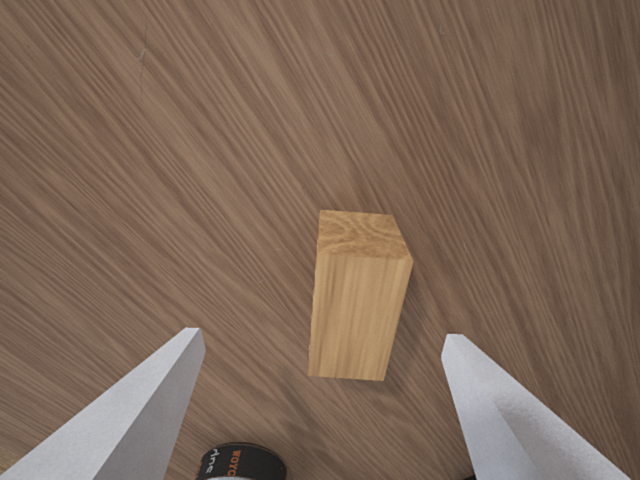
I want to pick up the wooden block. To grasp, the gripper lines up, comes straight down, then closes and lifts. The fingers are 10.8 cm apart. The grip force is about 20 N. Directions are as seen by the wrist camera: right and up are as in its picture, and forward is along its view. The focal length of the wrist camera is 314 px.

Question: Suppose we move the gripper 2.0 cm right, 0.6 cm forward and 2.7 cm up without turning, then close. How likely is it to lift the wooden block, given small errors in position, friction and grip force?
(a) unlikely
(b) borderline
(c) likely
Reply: b

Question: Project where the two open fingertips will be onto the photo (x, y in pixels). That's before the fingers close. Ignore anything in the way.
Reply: (250, 278) and (481, 283)
